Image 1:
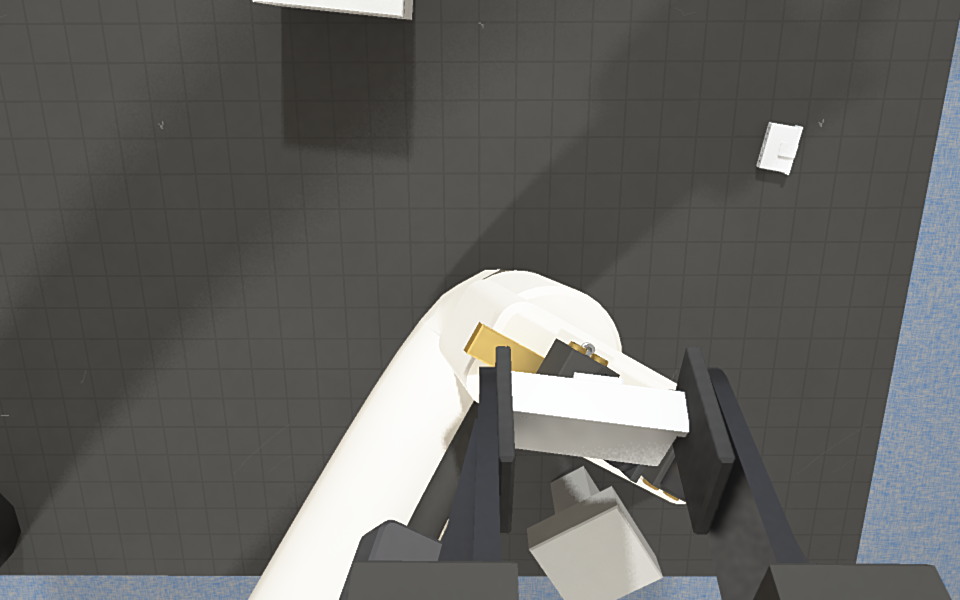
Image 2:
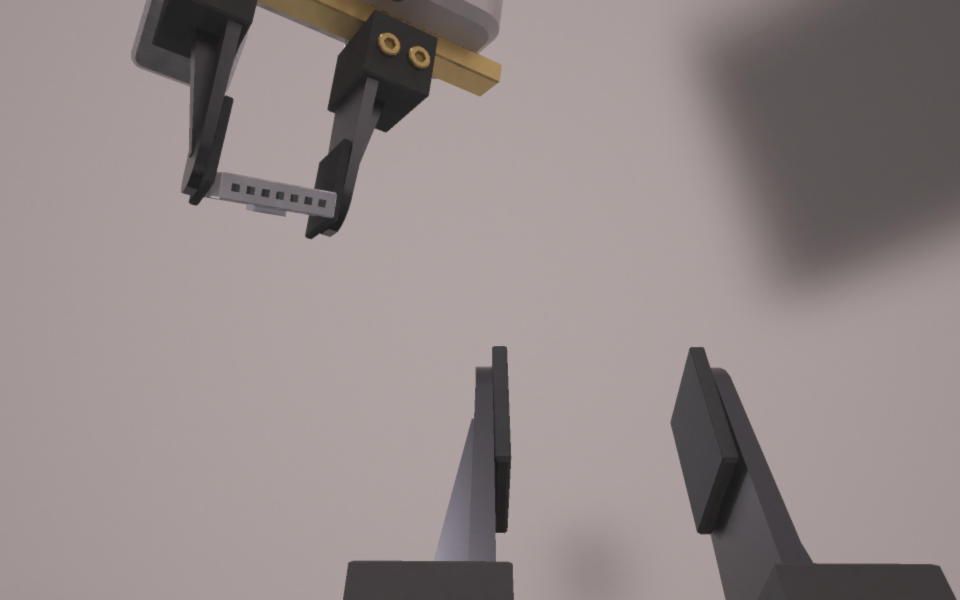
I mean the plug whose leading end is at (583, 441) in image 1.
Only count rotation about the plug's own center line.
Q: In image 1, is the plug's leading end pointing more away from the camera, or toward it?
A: Away
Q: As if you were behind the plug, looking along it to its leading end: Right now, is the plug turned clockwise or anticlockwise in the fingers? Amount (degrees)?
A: 7.3 degrees clockwise
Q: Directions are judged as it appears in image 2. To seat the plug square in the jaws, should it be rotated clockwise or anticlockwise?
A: Clockwise
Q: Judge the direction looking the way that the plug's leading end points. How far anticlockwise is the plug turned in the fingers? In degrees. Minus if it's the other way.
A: -7.3
